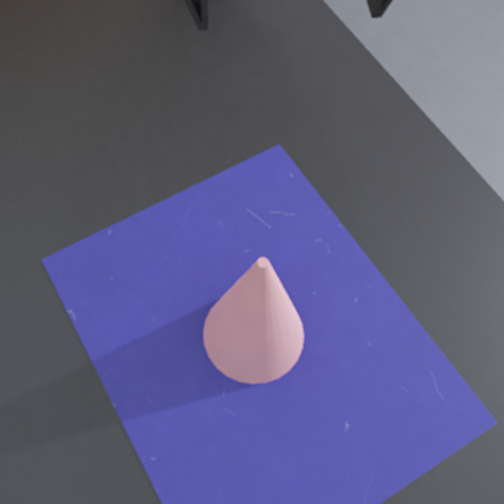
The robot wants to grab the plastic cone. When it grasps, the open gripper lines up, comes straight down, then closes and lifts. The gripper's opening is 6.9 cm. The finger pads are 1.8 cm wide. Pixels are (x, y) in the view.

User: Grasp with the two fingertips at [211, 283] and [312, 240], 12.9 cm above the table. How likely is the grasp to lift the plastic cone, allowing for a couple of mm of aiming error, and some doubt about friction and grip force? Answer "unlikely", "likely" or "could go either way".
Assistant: could go either way
